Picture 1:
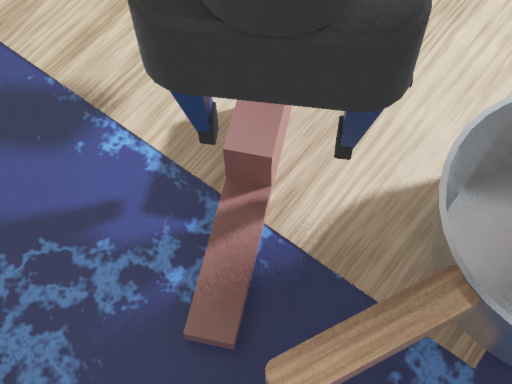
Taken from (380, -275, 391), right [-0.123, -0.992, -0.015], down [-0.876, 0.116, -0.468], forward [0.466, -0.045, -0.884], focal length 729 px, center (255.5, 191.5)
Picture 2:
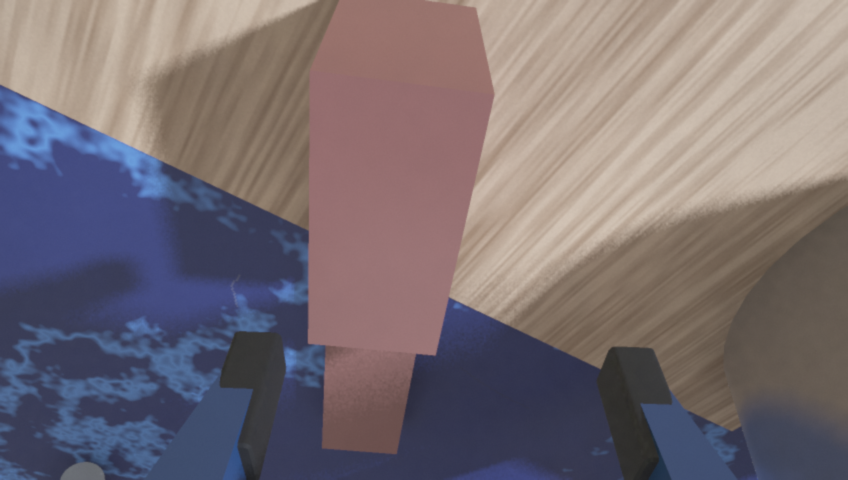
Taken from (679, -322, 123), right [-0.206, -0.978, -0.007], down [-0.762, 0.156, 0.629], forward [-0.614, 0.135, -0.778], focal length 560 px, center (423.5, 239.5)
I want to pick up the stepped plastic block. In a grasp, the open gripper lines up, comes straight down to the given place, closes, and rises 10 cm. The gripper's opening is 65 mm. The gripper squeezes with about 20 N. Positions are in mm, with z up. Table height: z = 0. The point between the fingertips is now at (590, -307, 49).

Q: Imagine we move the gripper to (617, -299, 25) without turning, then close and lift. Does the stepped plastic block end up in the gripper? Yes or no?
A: Yes
